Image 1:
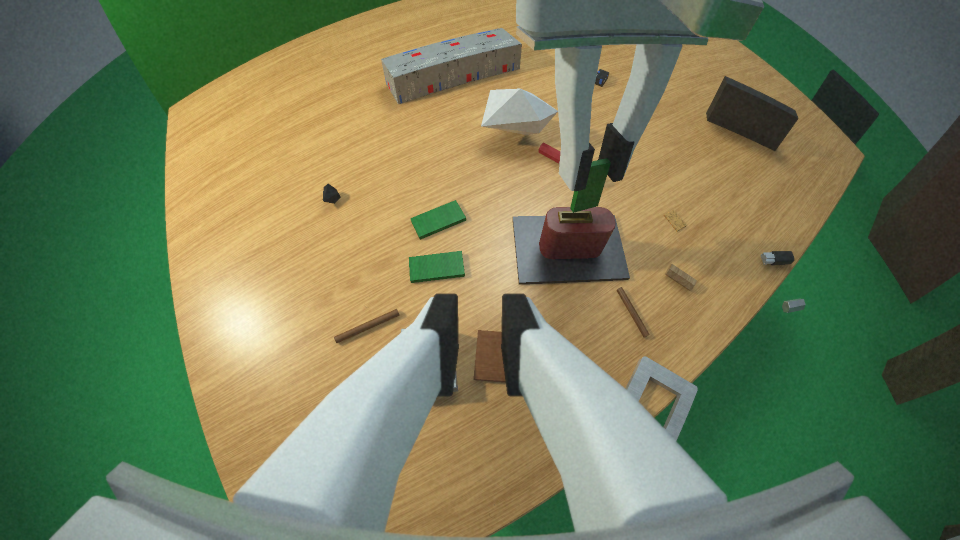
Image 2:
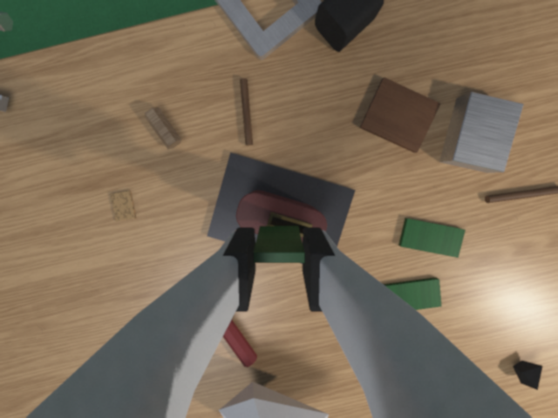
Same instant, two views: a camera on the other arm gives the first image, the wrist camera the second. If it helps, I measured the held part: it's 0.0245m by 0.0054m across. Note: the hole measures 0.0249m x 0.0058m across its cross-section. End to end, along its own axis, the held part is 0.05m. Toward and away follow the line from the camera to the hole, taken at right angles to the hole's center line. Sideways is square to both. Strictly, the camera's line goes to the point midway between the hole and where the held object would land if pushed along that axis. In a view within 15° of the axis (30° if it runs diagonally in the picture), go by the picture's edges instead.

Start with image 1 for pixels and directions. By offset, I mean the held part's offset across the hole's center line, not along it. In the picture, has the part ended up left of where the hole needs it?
No

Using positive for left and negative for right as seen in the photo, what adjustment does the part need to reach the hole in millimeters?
+4 mm

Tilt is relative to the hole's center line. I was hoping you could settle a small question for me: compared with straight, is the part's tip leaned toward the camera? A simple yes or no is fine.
Yes

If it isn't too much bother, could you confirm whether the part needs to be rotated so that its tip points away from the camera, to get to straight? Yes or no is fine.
Yes

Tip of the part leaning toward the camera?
Yes

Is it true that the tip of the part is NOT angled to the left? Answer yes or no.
yes

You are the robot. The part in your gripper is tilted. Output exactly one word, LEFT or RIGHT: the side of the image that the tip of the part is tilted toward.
RIGHT

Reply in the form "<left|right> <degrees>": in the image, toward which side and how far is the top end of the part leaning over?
left 4

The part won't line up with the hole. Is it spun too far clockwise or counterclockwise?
It's spun 17° too far counterclockwise.

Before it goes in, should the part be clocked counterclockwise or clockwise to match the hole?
clockwise

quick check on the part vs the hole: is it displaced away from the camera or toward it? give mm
away from the camera, 6 mm

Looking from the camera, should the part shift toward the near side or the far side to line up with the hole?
Near side

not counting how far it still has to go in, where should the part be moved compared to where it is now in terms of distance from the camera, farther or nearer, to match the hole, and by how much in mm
nearer, 6 mm
